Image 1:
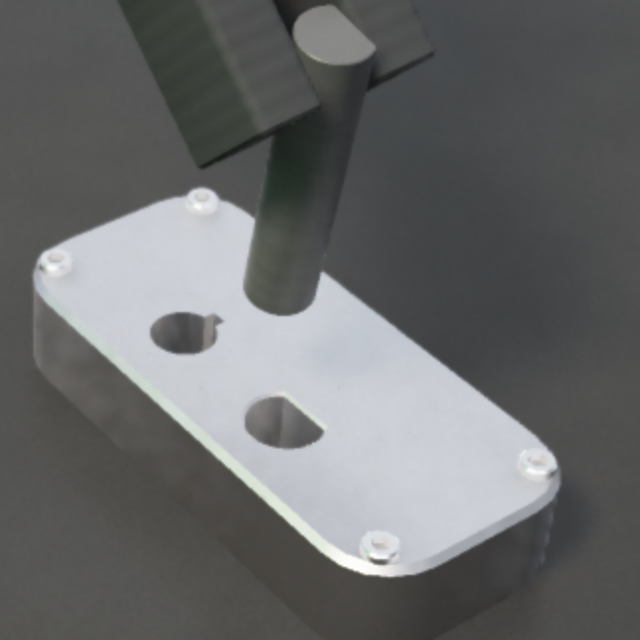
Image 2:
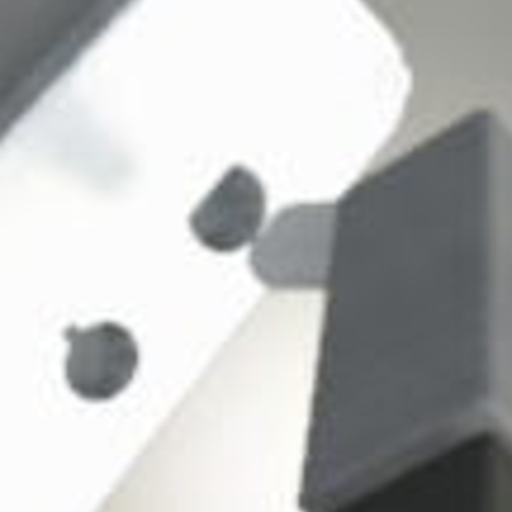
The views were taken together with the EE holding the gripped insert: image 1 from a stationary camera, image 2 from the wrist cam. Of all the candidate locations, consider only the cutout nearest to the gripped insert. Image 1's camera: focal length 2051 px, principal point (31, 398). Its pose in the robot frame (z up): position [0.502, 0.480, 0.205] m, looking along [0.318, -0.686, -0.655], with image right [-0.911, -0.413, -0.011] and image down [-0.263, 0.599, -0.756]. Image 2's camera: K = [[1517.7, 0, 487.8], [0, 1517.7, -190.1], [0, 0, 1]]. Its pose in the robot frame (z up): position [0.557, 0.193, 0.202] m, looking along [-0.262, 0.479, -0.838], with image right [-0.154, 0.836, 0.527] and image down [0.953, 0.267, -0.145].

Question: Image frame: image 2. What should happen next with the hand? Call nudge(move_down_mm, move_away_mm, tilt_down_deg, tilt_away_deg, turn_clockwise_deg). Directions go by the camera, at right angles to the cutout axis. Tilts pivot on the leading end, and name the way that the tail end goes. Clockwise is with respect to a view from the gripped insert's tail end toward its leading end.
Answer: nudge(-3.1, 1.8, 9, -10, -1)
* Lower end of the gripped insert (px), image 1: (279, 287)
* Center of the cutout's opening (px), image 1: (285, 419)
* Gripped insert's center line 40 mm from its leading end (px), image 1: (327, 71)
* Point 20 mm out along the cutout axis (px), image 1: (295, 306)
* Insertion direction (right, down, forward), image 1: [0.01, 0.76, 0.65]
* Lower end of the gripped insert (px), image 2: (277, 245)
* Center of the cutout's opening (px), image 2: (228, 207)
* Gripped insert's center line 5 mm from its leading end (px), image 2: (303, 244)
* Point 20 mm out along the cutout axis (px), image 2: (294, 220)
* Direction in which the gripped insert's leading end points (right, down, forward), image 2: [-0.68, 0.23, 0.70]
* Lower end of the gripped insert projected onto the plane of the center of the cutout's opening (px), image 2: (209, 230)
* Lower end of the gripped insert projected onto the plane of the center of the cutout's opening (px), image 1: (269, 405)
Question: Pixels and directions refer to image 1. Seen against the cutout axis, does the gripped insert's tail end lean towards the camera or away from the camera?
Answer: Towards
